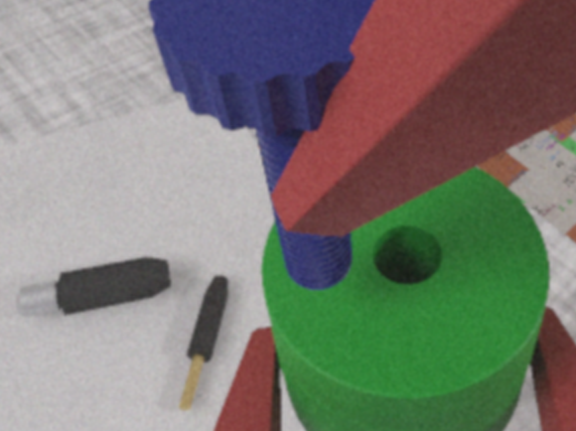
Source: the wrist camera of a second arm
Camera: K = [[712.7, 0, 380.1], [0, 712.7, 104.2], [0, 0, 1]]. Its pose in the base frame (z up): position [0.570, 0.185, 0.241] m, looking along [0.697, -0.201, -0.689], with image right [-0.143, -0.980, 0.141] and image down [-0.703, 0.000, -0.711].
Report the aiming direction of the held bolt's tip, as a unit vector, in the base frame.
[0.03, -0.16, -0.99]
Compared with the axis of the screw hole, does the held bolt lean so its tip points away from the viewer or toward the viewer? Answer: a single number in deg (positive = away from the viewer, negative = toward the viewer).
3
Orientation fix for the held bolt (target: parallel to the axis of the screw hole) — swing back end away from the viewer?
Yes
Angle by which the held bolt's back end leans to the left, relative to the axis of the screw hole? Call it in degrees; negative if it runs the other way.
0
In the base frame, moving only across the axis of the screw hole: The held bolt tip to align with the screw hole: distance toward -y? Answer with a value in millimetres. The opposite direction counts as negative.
8.5
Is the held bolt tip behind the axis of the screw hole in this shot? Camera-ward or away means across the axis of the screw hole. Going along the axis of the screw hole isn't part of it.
No
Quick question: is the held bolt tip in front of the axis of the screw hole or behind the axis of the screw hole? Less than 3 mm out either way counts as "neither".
In front
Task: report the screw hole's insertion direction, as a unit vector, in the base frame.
[-0.02, -0.15, -0.99]
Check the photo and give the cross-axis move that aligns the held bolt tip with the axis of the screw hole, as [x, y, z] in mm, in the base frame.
[4.3, -8.5, 1.2]
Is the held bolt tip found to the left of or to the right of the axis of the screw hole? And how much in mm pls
Left, 8.2 mm
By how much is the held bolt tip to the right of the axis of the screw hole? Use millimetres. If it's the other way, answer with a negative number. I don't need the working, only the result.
-8.2
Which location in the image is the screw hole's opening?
[407, 254]
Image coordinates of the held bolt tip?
[319, 261]
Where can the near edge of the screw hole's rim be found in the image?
[410, 284]
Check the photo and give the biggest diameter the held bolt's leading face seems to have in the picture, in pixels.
66 px
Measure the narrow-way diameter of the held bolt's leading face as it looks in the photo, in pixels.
58 px
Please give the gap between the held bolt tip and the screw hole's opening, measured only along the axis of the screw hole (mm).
7.2 mm
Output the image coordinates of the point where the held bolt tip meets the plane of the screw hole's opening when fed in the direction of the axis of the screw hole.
[324, 303]
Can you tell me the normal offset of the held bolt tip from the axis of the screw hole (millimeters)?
9.6 mm
